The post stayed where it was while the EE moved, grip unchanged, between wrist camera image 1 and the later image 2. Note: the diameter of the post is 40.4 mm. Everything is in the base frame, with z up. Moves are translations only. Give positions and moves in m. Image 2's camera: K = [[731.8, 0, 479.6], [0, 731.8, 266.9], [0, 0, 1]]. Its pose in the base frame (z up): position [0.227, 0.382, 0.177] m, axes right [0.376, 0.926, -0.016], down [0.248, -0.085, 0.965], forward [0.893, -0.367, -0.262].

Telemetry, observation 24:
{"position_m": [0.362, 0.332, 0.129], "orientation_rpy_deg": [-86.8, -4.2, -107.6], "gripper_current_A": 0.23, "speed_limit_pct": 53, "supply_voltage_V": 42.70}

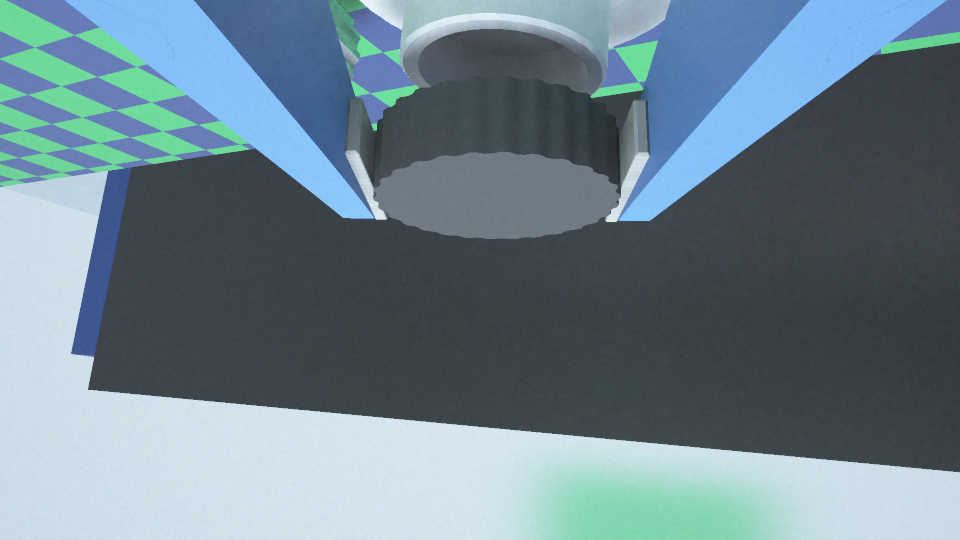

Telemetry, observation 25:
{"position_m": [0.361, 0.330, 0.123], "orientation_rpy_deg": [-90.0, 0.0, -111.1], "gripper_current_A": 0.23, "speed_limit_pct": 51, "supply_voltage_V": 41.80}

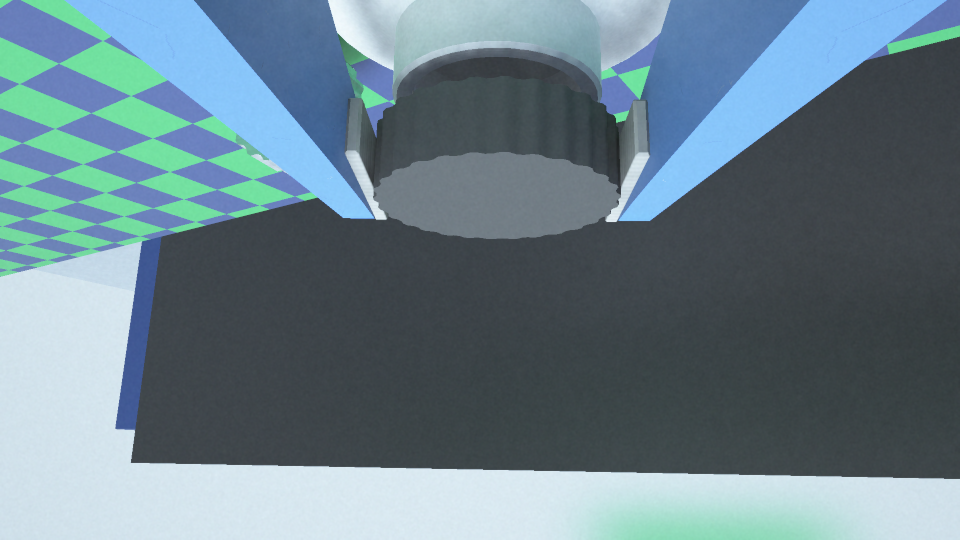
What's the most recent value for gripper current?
0.23 A
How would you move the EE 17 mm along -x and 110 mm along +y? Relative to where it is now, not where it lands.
[-0.017, 0.110, 0.000]
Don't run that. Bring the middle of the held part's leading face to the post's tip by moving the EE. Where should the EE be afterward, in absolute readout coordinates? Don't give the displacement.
[0.361, 0.330, 0.116]
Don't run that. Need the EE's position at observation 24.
[0.362, 0.332, 0.129]
